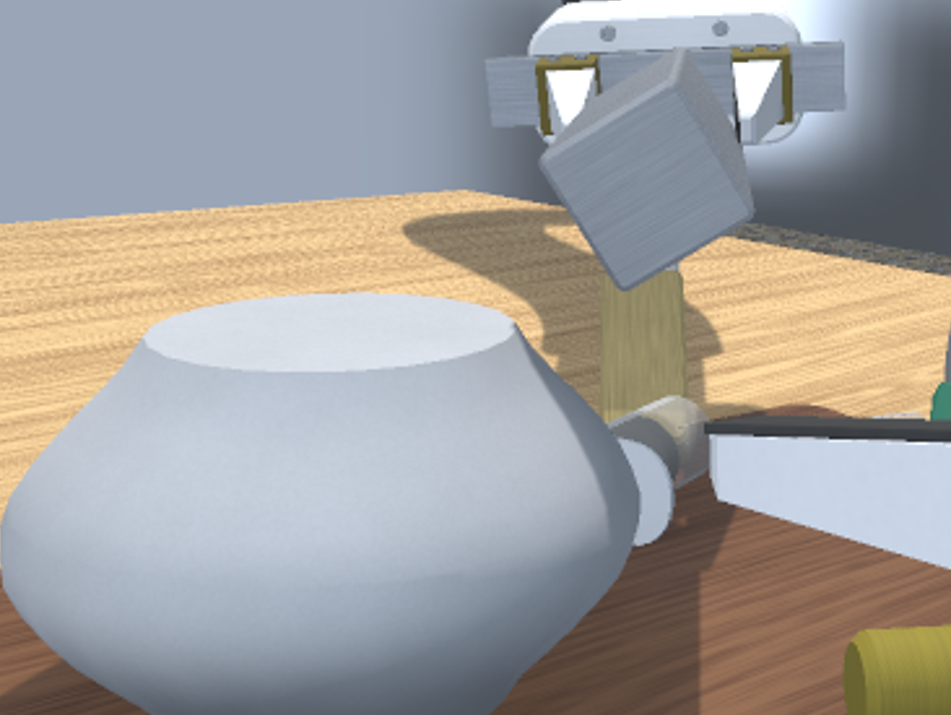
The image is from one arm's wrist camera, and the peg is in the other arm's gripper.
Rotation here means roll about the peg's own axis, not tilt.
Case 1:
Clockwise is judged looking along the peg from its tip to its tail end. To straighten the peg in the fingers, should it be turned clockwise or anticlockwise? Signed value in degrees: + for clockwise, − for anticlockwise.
28
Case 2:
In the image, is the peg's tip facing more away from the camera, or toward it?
toward
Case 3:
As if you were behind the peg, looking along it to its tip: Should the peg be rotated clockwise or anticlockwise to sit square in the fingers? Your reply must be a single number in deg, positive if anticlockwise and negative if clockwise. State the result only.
28
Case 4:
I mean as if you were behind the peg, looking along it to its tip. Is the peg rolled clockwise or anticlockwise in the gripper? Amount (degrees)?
28 degrees clockwise
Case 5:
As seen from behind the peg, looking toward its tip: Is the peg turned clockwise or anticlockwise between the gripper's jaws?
clockwise
